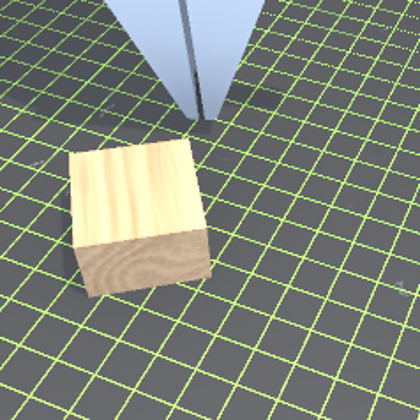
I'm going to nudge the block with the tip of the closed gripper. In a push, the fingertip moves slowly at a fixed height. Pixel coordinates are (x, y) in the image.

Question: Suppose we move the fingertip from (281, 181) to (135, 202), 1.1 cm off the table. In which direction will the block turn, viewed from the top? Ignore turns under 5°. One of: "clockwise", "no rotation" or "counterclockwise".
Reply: counterclockwise
